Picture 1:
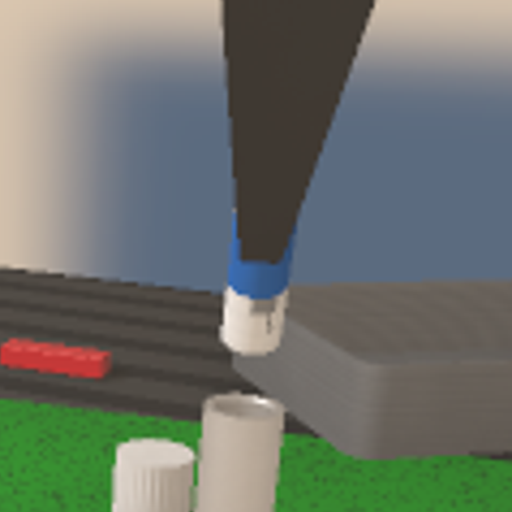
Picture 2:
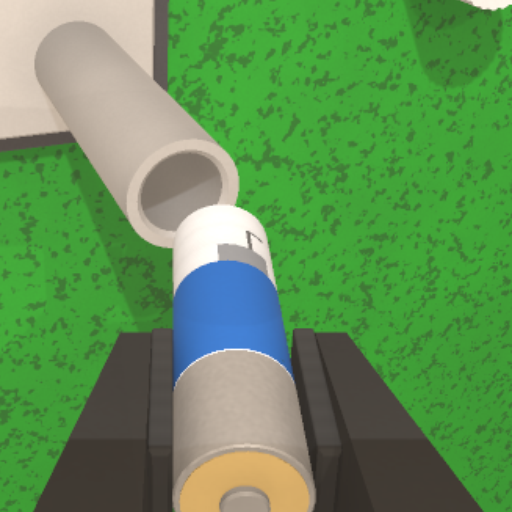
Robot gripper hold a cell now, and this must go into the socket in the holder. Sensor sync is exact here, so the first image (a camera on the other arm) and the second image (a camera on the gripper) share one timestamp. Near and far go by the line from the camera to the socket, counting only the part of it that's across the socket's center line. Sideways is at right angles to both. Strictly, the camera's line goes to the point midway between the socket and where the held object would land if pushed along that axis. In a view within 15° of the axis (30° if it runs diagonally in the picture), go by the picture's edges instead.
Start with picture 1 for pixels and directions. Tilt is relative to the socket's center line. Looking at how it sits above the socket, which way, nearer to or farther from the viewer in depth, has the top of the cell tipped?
Toward the viewer
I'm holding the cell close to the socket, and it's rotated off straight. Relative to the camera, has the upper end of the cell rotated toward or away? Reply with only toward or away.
toward
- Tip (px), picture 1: (250, 338)
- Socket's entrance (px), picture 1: (244, 406)
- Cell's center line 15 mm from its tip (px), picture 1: (257, 286)
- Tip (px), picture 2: (220, 245)
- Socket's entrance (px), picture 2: (183, 195)
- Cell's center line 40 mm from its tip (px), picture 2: (237, 431)
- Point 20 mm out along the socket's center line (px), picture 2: (231, 253)
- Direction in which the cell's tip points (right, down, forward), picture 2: [0.00, -0.42, 0.91]
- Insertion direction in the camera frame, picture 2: [-0.34, -0.40, 0.85]
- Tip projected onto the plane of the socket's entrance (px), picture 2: (179, 194)
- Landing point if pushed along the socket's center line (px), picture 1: (243, 407)
